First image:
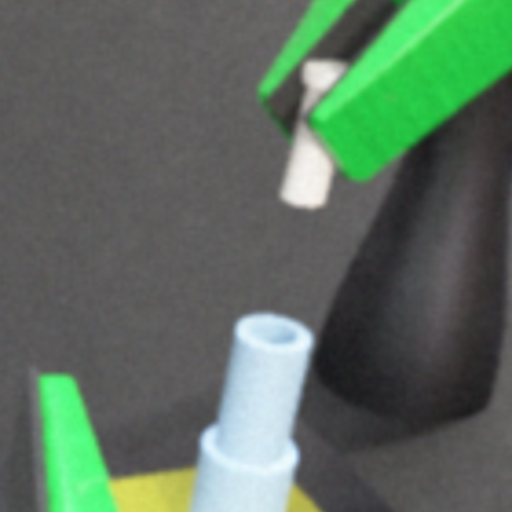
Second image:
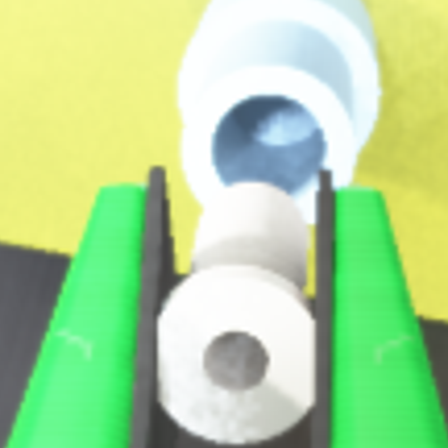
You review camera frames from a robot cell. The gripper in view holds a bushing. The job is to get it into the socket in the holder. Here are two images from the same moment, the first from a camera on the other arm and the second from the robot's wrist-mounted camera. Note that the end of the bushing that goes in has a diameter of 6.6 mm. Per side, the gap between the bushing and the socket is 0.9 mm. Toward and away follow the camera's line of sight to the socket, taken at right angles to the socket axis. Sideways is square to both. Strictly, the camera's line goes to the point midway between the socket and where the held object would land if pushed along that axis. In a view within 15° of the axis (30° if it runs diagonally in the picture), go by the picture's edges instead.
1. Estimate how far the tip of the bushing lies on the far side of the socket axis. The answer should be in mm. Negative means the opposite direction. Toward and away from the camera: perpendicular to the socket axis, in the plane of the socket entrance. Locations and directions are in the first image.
0
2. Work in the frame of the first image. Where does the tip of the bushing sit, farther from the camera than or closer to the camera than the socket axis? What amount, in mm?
0 mm
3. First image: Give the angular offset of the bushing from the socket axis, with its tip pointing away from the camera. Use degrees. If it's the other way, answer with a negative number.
-2
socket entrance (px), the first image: (273, 333)
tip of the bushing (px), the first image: (302, 197)
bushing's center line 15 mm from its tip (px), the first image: (325, 107)
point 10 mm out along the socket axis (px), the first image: (284, 280)
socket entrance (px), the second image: (268, 150)
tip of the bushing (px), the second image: (253, 235)
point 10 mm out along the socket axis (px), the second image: (263, 181)
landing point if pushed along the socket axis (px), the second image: (268, 149)
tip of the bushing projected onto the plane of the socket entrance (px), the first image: (273, 333)
